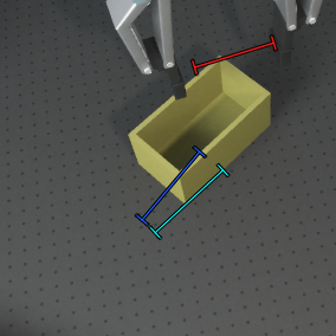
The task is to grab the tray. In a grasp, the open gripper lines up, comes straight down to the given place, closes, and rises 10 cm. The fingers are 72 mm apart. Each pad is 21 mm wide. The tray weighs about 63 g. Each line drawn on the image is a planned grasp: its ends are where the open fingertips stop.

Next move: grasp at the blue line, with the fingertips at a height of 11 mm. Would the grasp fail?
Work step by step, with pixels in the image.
Open fingertips: (142, 220) and (199, 151)
Way in: clear.
The fingers overlap it by 37 mm from their tips.
Width at the pads: 6 mm
Once gripped, the pads press on it head-on.
Weight: about 63 g
Center of mass: (203, 131), 49 mm horizontally from the middle of where it's gripped
The pads can hold that.
Answer: No
